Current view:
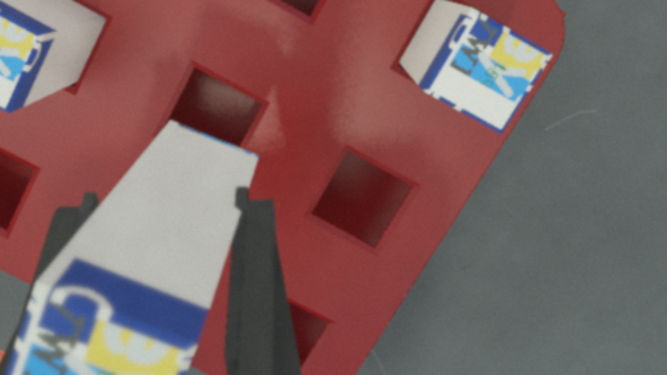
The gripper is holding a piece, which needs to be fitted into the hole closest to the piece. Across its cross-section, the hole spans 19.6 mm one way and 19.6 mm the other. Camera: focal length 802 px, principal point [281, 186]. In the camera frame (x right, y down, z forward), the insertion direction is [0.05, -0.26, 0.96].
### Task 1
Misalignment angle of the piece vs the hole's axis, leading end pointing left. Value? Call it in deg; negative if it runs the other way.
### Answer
-0.9
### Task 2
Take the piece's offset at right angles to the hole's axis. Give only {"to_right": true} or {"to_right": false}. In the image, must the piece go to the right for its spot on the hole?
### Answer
{"to_right": false}
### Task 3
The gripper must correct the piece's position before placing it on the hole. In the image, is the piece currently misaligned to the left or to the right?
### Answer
To the right
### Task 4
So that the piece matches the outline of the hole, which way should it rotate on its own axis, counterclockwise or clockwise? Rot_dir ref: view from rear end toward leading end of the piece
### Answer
clockwise
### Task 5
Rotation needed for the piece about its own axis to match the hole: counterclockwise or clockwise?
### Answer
clockwise
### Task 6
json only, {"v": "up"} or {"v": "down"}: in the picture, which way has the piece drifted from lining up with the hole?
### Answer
{"v": "down"}
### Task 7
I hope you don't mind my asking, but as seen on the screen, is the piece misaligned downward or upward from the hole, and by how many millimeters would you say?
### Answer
Downward, 2.3 mm
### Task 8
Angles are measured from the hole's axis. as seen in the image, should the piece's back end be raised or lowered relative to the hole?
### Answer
it should be raised.
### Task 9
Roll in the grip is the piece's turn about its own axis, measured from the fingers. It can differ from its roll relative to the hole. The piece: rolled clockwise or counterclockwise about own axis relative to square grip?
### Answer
clockwise
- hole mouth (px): [210, 119]
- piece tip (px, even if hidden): [199, 178]
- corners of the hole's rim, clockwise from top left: [193, 67], [262, 105], [226, 170], [159, 134]
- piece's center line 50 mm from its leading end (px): [141, 288]
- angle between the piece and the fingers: 25.2 degrees
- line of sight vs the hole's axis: 13.1 degrees
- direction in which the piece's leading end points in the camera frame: [0.06, -0.31, 0.95]
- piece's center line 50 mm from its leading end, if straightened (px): [146, 271]
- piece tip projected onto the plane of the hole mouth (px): [227, 128]
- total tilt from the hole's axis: 3.0 degrees
